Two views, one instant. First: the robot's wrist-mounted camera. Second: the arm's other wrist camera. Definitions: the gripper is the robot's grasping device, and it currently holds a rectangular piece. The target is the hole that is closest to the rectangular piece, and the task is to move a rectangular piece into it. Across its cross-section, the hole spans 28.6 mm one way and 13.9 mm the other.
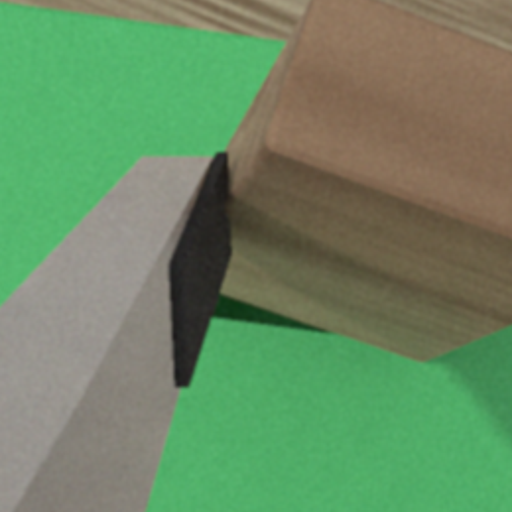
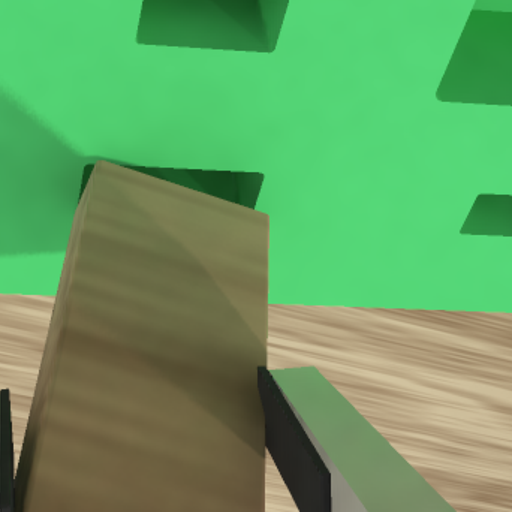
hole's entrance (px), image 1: (321, 268)
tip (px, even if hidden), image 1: (321, 263)
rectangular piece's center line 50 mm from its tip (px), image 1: (441, 158)
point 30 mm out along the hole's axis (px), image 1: (318, 204)
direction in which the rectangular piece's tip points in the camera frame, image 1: [-0.24, 0.20, 0.95]
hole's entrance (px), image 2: (168, 199)
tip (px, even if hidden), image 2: (170, 213)
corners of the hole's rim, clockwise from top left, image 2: (84, 163), (265, 172), (246, 233), (74, 225)
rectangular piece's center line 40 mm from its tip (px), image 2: (143, 436)
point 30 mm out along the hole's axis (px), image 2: (192, 358)
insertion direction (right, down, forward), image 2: [-0.05, -0.63, 0.77]
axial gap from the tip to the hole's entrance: 3.0 mm
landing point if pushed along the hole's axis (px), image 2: (168, 199)
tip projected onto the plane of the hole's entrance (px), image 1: (321, 268)

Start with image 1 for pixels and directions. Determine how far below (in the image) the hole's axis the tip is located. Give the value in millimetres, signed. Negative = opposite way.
0.0

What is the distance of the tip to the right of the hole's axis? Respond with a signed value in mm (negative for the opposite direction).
0.0

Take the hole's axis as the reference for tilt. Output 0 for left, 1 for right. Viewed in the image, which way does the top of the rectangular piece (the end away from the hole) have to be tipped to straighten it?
0

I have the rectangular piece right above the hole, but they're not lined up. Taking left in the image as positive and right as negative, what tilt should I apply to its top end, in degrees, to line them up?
11°

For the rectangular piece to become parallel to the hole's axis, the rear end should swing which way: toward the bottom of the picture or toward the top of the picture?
up

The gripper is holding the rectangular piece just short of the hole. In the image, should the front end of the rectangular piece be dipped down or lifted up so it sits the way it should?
down

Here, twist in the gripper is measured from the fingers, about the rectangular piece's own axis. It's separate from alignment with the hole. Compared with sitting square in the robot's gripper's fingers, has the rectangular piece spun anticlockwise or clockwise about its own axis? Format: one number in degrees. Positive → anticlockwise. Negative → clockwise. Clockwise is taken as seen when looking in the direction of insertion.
-17

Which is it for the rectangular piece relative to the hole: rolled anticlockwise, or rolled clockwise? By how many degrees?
clockwise, 10°

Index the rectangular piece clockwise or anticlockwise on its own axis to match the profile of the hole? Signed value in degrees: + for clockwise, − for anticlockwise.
-10
